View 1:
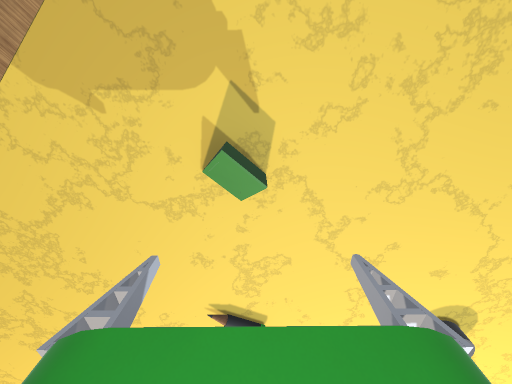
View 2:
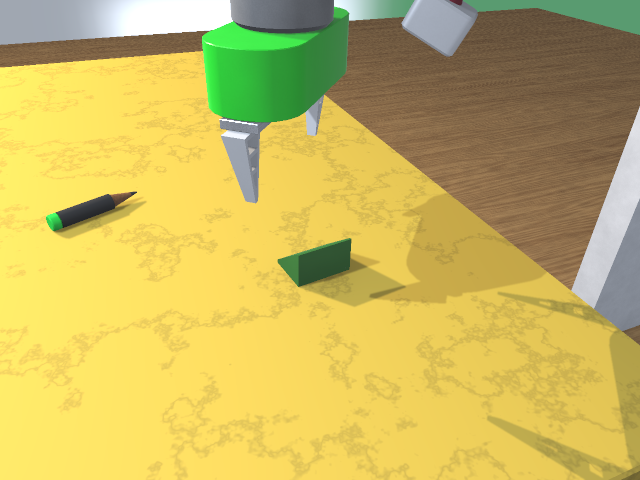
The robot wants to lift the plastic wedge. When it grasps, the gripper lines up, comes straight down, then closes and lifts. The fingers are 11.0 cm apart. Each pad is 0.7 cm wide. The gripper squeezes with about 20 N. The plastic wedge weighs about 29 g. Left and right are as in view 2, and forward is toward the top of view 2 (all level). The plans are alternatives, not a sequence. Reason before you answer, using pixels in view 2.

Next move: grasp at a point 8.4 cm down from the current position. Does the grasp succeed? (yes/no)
Open fingertips: (259, 301) and (310, 224)
Their height above the table: 1.7 cm
Way in: clear.
The fingers overlap it by 0.5 cm from their tips.
They meet a corner or a slope.
That's too steep for friction to hold.
Answer: no

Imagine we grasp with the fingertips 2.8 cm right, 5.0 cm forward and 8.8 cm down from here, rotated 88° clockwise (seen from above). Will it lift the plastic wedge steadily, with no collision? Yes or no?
Open fingertips: (263, 219) and (382, 240)
Their height above the table: 1.3 cm
Way in: clear.
Between the pads: nothing. They close 1.2 cm to the side of it.
Answer: No
